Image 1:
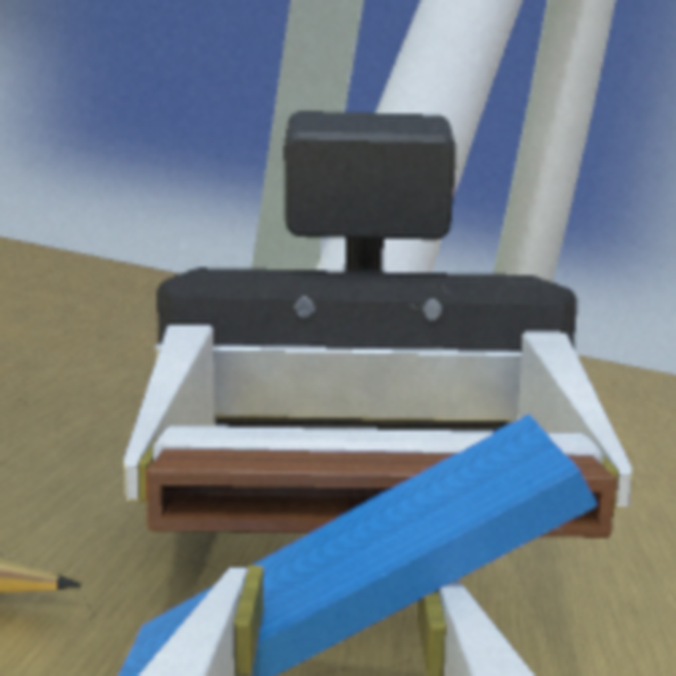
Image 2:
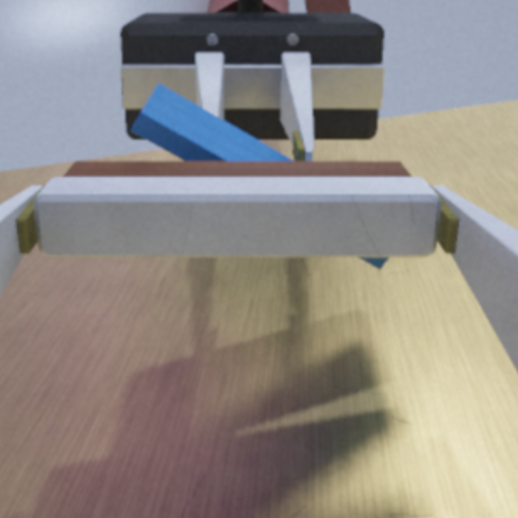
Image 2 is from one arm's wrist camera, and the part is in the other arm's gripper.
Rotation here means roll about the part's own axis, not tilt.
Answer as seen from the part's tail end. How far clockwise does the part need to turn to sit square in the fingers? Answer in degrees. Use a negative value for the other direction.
31
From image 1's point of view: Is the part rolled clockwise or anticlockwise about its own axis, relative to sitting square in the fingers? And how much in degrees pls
Anticlockwise, 31°
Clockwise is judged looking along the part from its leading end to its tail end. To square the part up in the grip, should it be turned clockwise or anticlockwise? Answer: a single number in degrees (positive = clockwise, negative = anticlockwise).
-31
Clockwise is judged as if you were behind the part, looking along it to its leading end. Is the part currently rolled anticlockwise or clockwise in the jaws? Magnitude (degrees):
Anticlockwise, 31°
